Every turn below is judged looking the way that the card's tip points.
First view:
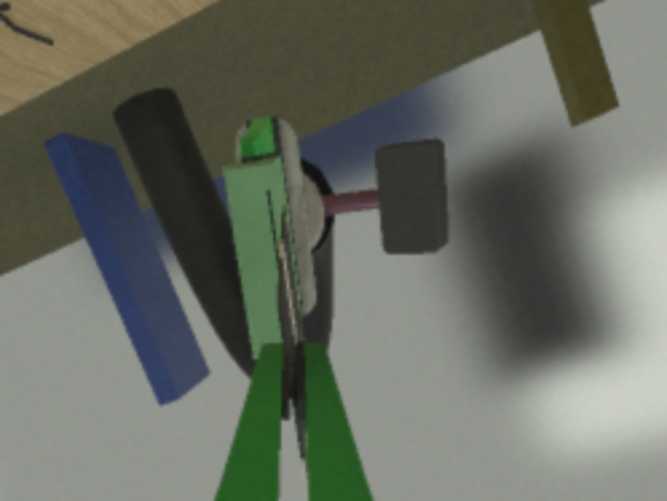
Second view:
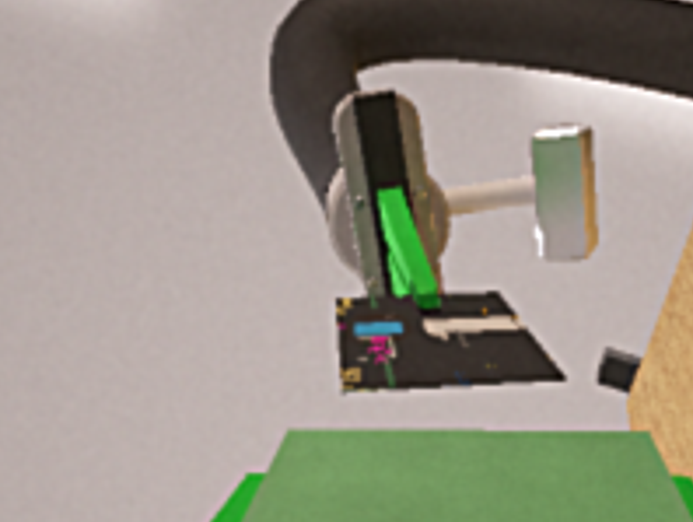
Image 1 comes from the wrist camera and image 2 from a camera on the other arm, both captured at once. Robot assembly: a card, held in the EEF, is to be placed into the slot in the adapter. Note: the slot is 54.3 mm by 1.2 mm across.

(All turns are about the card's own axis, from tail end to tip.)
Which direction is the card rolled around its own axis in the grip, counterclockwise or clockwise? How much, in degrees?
Counterclockwise, 7°
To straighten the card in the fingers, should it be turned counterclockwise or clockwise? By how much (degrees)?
Clockwise, 7°
